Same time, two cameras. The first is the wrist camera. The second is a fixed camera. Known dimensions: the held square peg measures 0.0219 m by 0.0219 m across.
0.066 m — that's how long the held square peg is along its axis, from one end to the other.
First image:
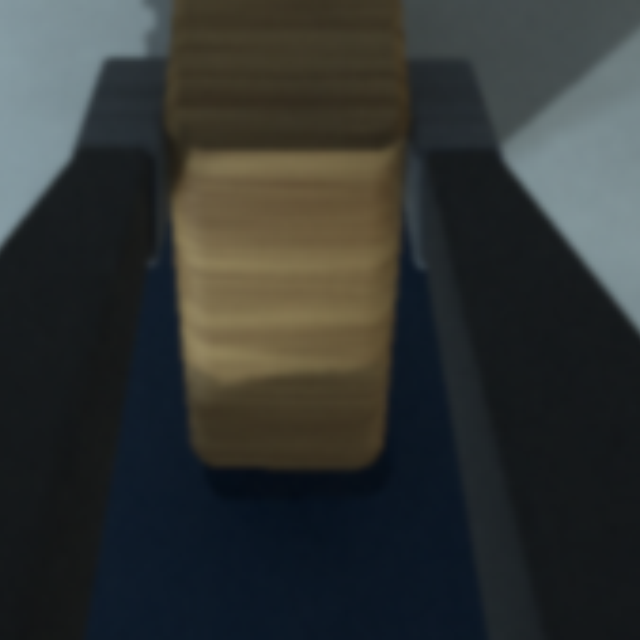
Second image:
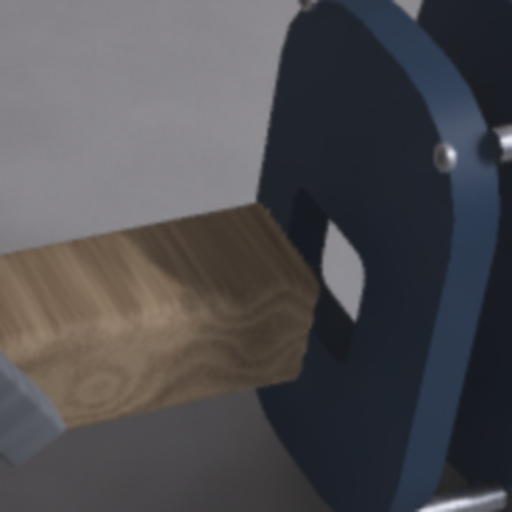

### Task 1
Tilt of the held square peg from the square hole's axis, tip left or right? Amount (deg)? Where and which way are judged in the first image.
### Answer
Left, 1°
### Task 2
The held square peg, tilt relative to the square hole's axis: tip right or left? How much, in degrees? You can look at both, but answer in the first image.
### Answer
Left, 1°
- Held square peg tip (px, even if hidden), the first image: (286, 369)
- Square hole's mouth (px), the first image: (296, 397)
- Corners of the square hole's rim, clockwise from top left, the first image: (206, 307), (381, 303), (394, 496), (202, 501)
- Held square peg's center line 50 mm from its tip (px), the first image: (287, 132)
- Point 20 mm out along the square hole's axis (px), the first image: (293, 314)
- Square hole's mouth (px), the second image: (321, 276)
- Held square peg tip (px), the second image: (281, 289)
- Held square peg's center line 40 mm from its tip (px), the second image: (47, 339)
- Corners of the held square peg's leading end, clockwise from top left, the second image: (263, 202), (321, 282), (300, 376), (244, 295)
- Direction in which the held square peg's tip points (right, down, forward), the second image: [0.93, -0.18, 0.31]
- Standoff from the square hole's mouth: 7.6 mm
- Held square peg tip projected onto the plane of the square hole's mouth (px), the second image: (324, 279)
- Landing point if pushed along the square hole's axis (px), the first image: (288, 399)
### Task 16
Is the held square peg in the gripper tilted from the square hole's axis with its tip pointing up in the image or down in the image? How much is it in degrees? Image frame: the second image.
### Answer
Down, 1°
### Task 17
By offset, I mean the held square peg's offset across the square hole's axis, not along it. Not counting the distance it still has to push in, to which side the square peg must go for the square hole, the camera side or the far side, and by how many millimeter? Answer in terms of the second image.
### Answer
To the far side, 0.8 mm.
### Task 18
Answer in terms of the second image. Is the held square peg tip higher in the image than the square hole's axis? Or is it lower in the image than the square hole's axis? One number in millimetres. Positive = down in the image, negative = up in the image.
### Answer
0.6
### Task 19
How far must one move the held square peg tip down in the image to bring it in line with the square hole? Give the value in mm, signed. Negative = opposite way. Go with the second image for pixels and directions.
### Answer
-0.6
